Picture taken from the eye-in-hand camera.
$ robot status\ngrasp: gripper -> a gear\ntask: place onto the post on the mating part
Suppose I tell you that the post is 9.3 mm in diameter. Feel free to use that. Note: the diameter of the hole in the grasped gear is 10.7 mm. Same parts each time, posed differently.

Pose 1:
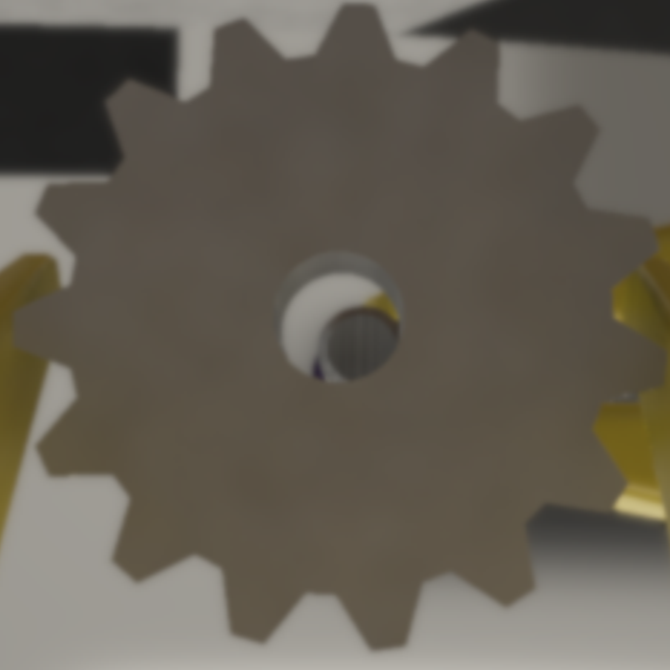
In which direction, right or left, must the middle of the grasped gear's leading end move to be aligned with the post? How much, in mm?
right, 1.8 mm
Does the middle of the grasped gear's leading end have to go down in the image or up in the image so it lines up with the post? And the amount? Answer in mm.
down, 0.1 mm
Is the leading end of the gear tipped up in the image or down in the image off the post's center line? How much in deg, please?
0 degrees
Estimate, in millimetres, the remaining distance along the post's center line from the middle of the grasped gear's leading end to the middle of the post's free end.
Hard to tell from nearly end-on: roughly 5 to 18 mm. A look from the side would help.

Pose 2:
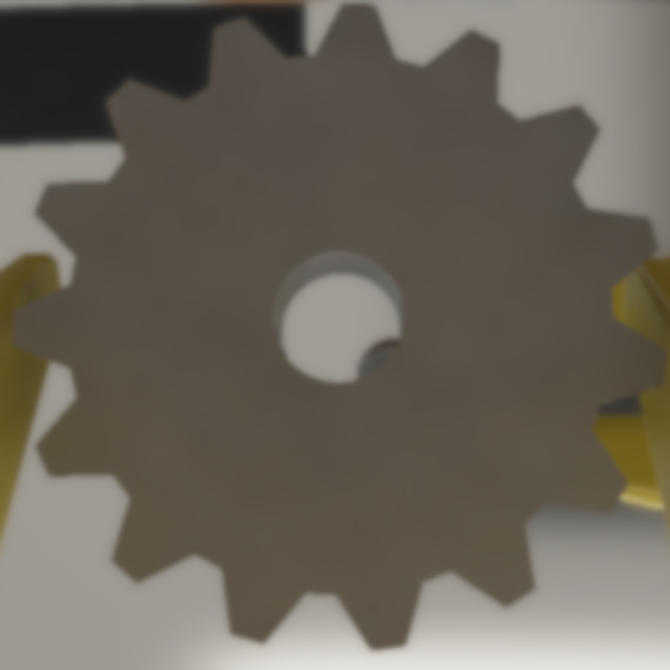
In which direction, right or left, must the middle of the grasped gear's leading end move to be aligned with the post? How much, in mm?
right, 1.6 mm
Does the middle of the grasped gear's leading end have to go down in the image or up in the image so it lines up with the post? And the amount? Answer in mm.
down, 2.6 mm
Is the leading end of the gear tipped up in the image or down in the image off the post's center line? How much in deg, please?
down, 2 degrees
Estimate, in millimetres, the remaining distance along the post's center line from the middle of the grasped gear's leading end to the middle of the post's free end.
Hard to tell from nearly end-on: roughly 23 to 38 mm. A look from the side would help.

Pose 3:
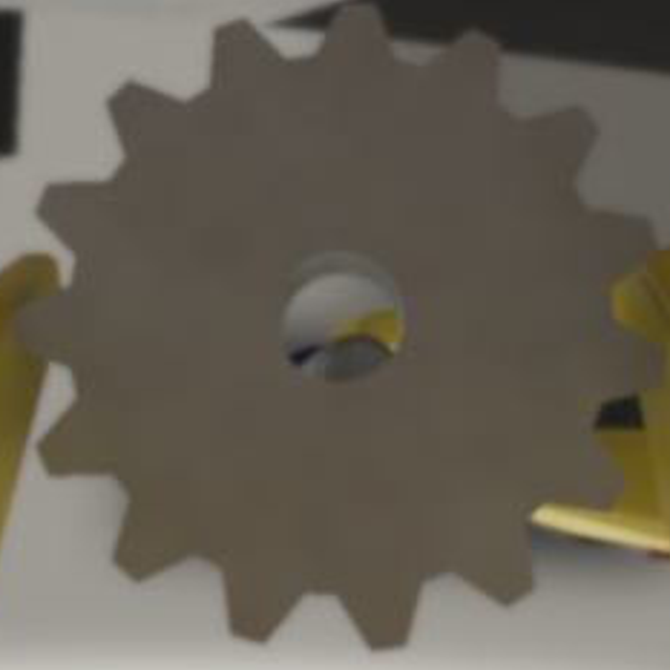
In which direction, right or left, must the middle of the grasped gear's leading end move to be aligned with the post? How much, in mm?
right, 3.3 mm
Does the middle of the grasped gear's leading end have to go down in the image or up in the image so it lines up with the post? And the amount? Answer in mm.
down, 3.4 mm
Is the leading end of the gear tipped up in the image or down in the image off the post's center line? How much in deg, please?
0 degrees
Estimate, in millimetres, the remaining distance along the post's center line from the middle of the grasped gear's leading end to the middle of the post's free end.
Hard to tell from nearly end-on: roughly 2 to 15 mm. A look from the side would help.

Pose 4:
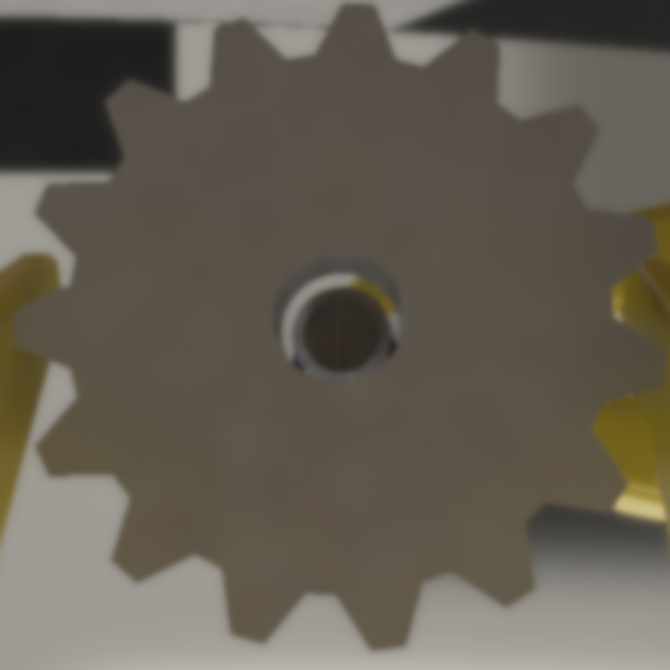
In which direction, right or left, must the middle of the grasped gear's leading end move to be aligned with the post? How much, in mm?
0.0 mm
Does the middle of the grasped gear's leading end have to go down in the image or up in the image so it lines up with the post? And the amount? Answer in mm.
0.0 mm
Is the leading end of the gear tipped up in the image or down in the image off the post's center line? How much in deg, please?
0 degrees
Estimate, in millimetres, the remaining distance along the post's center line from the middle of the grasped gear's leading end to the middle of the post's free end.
Hard to tell from nearly end-on: roughly 0 to 6 mm. A look from the side would help.

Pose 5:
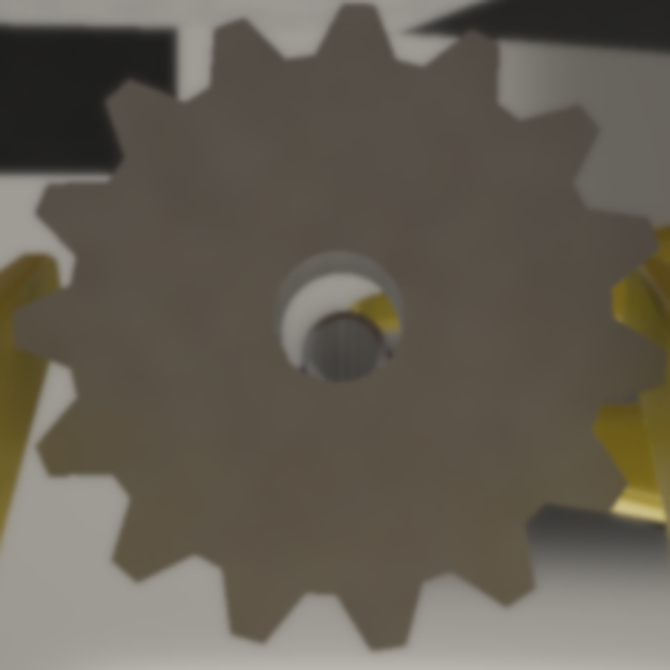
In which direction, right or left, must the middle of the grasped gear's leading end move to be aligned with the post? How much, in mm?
0.0 mm
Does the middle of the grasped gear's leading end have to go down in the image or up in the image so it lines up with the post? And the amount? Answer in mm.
0.0 mm
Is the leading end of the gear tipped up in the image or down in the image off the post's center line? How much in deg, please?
0 degrees
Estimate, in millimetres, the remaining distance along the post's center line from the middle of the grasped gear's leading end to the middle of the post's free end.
Hard to tell from nearly end-on: roughly 9 to 23 mm. A look from the side would help.

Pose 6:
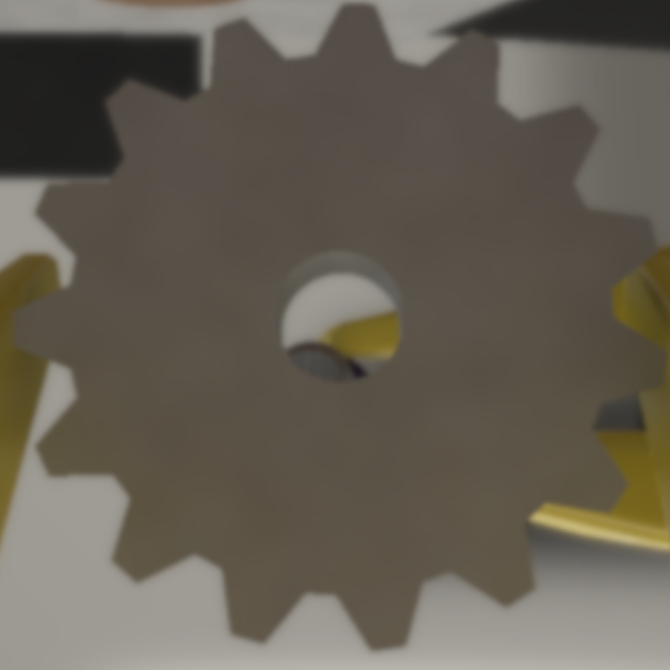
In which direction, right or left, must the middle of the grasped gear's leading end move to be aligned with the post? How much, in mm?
left, 4.1 mm
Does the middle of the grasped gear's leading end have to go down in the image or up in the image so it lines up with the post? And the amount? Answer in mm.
down, 3.4 mm
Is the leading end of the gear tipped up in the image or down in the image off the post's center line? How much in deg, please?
0 degrees
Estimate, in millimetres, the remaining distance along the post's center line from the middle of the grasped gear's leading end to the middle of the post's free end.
Hard to tell from nearly end-on: roughly 9 to 22 mm. A look from the side would help.

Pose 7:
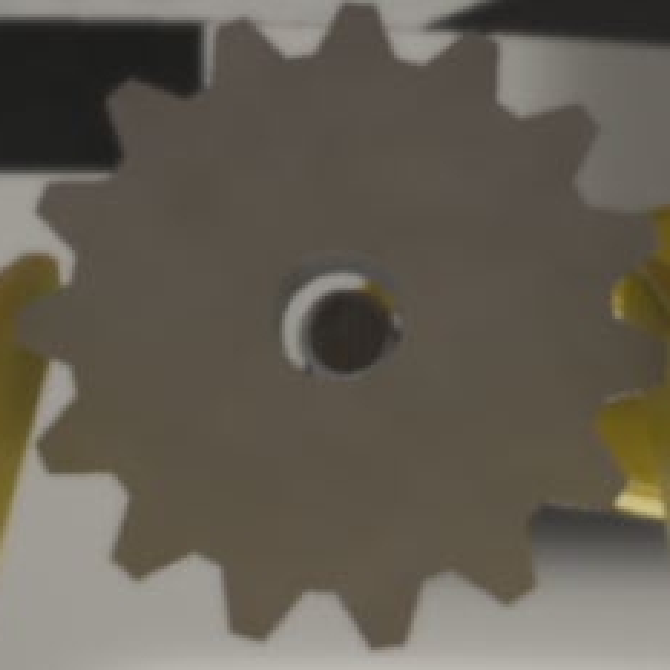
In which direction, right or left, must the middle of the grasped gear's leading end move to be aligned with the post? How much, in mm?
right, 0.4 mm
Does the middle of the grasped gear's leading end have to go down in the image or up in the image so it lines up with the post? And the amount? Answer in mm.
down, 0.1 mm
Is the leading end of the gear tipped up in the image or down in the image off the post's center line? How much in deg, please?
down, 1 degree
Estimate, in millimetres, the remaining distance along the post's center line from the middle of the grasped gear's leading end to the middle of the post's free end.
Hard to tell from nearly end-on: roughly 0 to 7 mm. A look from the side would help.

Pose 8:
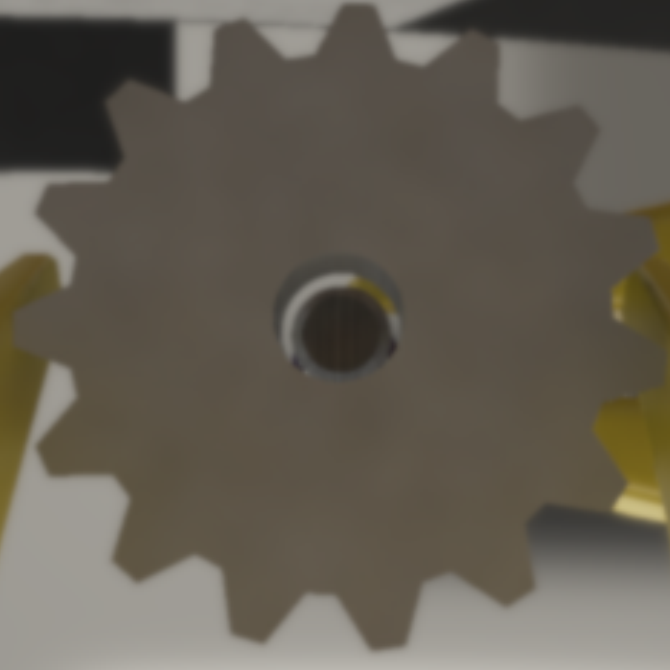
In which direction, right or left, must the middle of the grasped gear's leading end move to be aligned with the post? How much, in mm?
0.0 mm
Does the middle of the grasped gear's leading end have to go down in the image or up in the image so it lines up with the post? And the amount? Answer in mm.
down, 0.1 mm
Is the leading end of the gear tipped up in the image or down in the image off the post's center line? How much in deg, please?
0 degrees
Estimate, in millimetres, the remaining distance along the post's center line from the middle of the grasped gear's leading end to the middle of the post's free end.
Hard to tell from nearly end-on: roughly 0 to 4 mm. A look from the side would help.
